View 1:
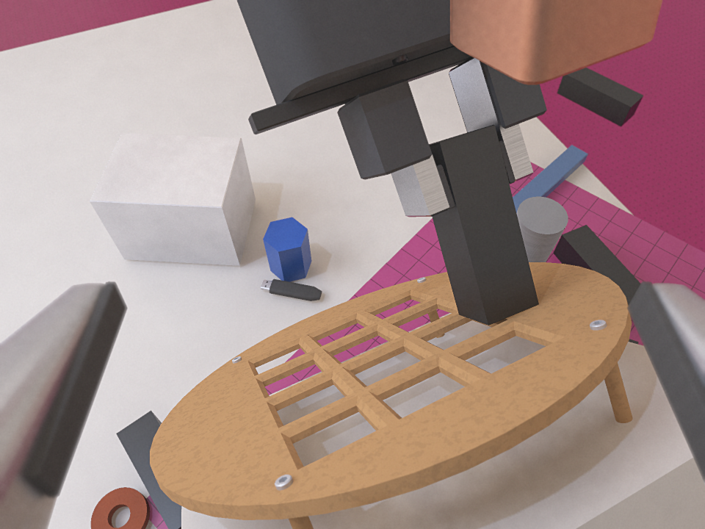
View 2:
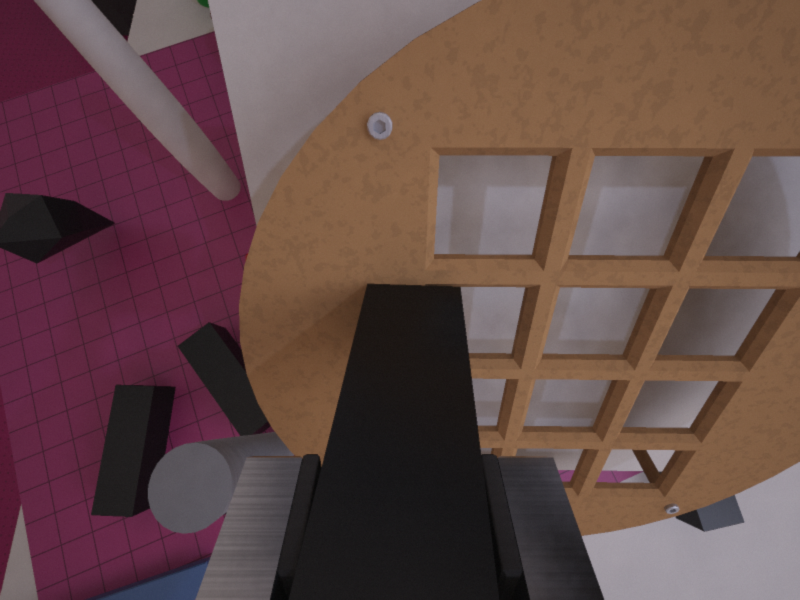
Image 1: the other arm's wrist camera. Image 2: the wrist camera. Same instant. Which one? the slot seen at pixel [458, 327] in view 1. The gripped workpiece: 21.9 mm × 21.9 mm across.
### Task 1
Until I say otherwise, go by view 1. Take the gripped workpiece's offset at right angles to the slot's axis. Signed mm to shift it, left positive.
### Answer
16.0 mm

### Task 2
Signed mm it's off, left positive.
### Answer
-16.0 mm

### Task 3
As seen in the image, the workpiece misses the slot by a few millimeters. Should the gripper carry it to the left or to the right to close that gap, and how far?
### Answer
To the left, 16.0 mm

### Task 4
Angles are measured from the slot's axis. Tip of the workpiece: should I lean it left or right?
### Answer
Right.

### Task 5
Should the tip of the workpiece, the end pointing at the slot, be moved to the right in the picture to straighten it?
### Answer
Yes

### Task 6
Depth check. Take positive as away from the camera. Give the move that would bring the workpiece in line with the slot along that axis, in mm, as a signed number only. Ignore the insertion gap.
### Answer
-4.3

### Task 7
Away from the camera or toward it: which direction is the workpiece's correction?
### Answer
Toward the camera.
